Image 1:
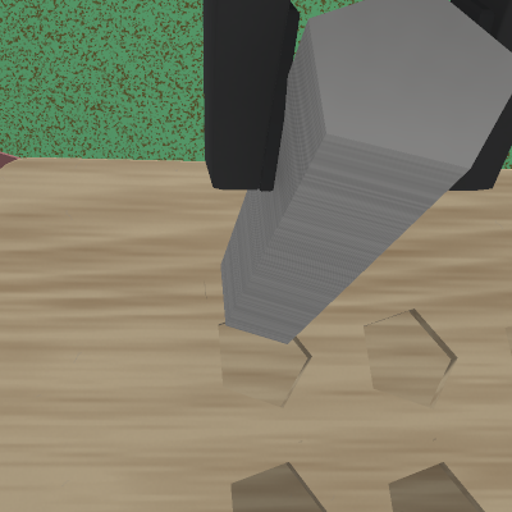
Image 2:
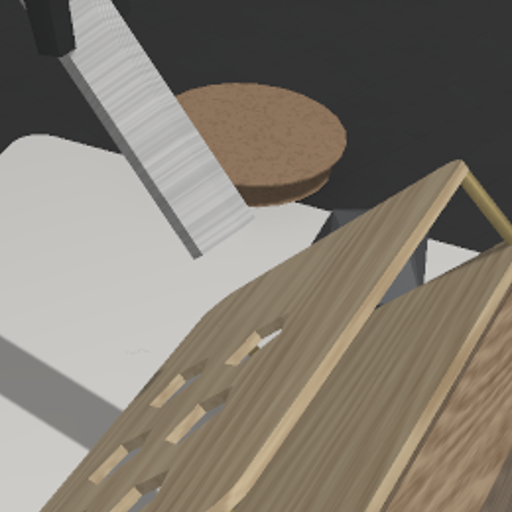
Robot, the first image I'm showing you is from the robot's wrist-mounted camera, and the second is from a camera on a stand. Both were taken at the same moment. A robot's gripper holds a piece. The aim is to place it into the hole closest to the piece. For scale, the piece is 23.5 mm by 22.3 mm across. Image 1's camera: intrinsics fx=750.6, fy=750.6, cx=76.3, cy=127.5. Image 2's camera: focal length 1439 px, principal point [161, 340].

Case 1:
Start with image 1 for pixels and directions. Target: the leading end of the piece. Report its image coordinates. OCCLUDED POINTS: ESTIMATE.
[265, 294]

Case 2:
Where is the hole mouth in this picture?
[261, 355]

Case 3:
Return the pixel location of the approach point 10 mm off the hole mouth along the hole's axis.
[272, 350]

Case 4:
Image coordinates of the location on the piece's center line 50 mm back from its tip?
[306, 230]

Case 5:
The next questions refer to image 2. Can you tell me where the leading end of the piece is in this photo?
[224, 239]

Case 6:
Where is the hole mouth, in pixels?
[257, 340]

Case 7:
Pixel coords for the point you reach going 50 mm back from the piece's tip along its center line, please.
[134, 105]

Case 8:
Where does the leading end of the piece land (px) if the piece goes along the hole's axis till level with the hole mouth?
[287, 316]

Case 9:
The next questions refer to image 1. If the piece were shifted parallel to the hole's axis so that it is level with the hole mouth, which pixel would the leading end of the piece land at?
[231, 319]

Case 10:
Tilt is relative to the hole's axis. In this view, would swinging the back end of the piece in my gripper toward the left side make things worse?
Yes

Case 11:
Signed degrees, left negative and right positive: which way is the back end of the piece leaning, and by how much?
-8°

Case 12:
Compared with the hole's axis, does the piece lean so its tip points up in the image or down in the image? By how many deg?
0°

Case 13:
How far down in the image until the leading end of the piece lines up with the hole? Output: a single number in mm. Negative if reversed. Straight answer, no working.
9.6

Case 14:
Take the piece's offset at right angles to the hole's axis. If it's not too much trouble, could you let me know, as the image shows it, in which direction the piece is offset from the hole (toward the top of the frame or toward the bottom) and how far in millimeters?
Toward the top of the frame, 9.6 mm

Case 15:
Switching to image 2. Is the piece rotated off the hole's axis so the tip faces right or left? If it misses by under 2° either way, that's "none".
Left
